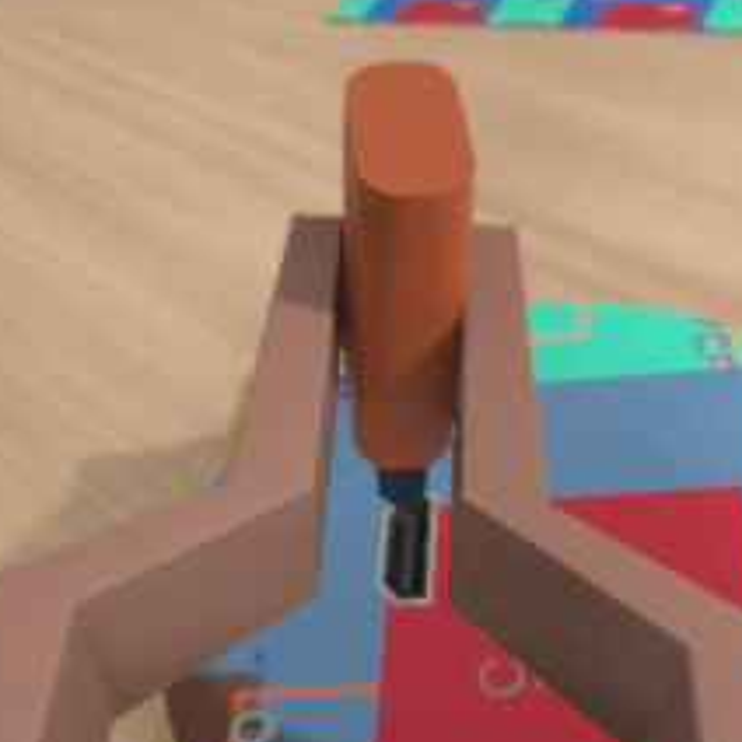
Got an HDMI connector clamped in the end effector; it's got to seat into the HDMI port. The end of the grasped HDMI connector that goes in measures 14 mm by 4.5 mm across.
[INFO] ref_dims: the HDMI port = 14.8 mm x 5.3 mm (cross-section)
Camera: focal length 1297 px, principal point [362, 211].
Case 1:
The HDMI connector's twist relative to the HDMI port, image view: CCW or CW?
CCW

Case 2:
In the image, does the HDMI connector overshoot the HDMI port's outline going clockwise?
No.

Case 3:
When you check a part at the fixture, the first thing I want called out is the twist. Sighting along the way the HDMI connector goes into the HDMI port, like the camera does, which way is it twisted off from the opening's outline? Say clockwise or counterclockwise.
counterclockwise

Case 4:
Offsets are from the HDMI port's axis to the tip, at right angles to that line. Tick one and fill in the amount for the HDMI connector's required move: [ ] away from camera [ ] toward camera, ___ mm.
Away from camera, 5 mm

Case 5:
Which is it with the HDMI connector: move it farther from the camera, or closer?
Move it farther from the camera, 5 mm.

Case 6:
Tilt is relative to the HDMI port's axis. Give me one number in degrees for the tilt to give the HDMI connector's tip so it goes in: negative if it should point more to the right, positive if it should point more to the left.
-9.4°

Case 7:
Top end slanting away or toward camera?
toward

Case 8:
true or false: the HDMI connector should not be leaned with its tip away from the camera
true

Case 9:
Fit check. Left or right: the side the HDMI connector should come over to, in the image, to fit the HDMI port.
Left

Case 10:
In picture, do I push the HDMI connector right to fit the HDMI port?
No

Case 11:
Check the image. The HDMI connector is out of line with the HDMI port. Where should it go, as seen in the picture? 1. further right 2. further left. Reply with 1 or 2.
2
